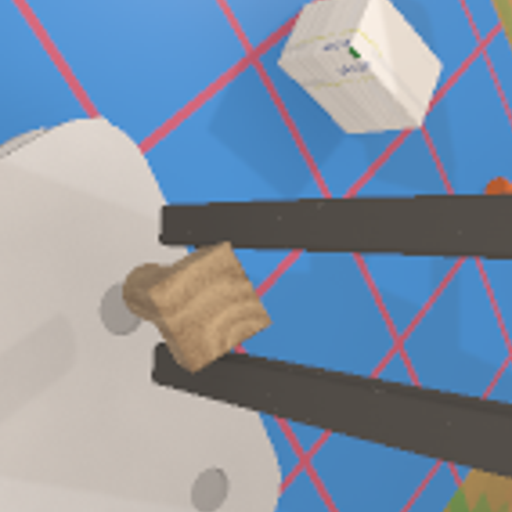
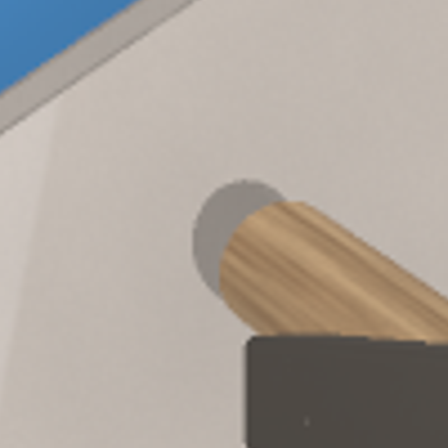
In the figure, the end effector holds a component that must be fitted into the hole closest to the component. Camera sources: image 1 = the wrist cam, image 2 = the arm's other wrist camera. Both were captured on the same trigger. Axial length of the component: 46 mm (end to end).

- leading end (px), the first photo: (150, 291)
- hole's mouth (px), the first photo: (122, 309)
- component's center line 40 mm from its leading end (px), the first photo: (201, 304)
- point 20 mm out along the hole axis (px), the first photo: (173, 316)
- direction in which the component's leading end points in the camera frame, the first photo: [-0.13, -0.07, 0.99]
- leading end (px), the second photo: (278, 263)
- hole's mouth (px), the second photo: (247, 243)
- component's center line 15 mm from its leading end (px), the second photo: (365, 329)
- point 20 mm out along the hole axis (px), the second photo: (360, 240)
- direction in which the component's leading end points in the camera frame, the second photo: [-0.46, -0.42, 0.78]
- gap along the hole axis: 13.8 mm
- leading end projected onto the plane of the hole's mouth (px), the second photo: (204, 264)
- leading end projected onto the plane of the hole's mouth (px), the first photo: (116, 288)

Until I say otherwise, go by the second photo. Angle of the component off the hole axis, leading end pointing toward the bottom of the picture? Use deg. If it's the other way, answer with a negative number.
-21.8

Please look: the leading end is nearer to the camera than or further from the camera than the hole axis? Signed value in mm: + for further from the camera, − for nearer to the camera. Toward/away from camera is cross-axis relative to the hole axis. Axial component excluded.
-4.8

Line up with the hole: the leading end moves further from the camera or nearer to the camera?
further

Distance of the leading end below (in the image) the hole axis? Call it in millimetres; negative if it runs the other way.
2.0

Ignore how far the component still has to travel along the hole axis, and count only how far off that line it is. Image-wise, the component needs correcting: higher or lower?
Higher
